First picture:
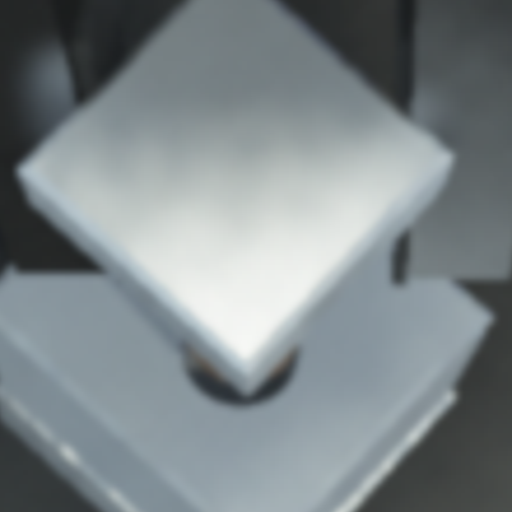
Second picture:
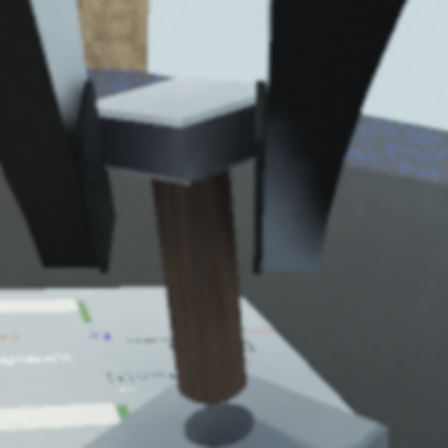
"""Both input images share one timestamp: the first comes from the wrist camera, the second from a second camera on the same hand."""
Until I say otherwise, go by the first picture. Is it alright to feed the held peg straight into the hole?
No. Swing the held peg's tail end 2 degrees to the right and 5 degrees away from the viewer, pivoting on its tip. Then push it straight in.
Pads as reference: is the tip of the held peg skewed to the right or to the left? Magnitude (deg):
5 degrees left
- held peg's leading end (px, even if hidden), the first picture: (243, 328)
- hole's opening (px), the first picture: (239, 349)
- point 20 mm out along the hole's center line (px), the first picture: (255, 237)
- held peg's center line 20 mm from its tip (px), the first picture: (239, 235)
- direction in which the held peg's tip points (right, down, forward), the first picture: [-0.04, 0.14, 0.99]
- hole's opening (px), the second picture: (219, 424)
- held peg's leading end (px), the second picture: (213, 389)
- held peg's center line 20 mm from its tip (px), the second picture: (194, 215)
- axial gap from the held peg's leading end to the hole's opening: 4.8 mm
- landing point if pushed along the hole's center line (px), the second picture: (219, 424)
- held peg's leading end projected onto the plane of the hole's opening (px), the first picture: (240, 351)
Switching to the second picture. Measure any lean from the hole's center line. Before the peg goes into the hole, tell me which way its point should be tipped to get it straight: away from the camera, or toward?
Away
